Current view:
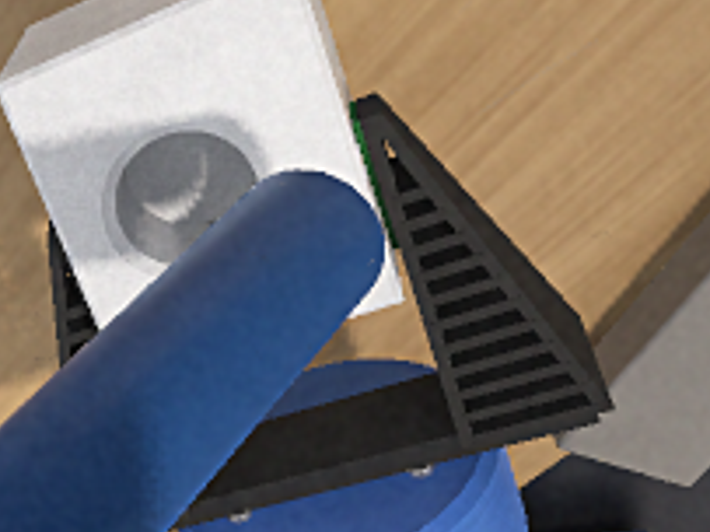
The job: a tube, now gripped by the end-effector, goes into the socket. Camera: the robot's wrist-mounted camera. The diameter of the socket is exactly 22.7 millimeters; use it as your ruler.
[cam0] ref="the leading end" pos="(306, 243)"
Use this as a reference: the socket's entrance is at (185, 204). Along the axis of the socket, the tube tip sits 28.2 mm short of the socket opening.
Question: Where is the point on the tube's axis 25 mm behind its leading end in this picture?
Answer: (224, 329)
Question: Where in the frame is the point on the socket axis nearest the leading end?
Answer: (174, 276)
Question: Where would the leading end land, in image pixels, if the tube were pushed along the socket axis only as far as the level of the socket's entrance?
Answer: (303, 173)
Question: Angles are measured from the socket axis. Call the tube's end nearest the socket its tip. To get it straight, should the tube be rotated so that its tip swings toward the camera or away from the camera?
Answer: Away from the camera
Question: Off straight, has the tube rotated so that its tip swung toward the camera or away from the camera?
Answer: Toward the camera
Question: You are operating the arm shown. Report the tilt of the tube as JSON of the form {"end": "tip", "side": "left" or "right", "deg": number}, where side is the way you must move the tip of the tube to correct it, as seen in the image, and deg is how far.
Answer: {"end": "tip", "side": "left", "deg": 24}
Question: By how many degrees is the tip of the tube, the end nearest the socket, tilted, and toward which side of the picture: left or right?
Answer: 24° to the right
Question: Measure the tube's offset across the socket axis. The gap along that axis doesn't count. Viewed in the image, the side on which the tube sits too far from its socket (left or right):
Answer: Right
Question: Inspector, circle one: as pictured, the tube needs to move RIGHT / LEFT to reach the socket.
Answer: Left
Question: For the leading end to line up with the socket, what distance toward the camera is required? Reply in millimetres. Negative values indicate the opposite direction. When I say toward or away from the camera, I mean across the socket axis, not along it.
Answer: -4.8
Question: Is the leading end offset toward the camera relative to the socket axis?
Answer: Yes
